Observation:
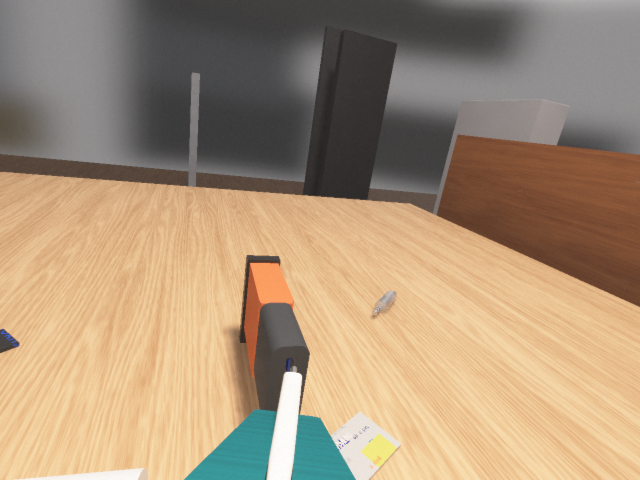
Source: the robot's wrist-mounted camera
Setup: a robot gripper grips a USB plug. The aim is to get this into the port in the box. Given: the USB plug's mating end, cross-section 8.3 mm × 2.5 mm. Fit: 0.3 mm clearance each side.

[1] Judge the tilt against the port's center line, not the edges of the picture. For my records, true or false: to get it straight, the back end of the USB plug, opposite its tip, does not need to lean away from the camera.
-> False
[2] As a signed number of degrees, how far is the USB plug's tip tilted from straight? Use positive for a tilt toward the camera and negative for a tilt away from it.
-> -7.4°
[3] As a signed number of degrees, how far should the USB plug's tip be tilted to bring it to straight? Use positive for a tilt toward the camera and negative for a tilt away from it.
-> +7.4°
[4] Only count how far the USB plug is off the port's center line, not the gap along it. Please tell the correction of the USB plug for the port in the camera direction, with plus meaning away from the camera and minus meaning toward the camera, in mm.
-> +2 mm
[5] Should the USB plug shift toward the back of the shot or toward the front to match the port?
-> Toward the back
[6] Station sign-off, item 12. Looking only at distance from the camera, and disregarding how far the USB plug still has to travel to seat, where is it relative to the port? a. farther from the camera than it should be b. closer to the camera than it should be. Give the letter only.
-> b
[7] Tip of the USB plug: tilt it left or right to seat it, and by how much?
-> Left by 16.1°
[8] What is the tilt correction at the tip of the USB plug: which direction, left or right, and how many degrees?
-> Left, 16.1°
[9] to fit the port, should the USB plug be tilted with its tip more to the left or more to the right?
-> left
